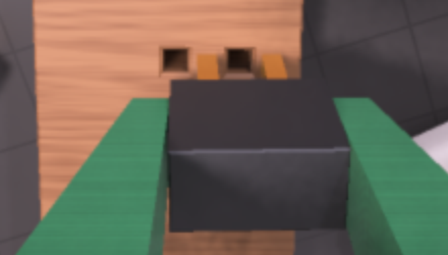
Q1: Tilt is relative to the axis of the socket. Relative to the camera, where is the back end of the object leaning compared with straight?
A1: Away from the camera
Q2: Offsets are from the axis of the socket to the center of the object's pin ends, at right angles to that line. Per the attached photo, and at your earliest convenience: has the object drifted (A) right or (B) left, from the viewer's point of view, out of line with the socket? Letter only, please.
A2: A
